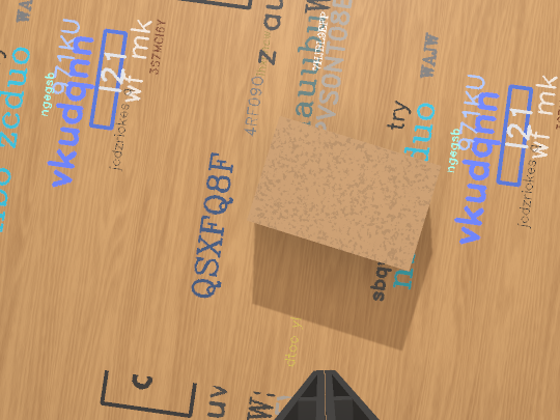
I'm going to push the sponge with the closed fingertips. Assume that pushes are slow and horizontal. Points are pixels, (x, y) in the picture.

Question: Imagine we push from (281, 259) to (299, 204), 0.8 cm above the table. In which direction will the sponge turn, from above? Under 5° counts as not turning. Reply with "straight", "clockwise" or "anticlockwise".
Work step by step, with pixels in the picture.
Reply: In the picture, it goes mostly up.
The center of mass is at (342, 194).
The push's line passes left of the center of mass.
Pushing up, left of the center of mass, turns it clockwise.
Answer: clockwise
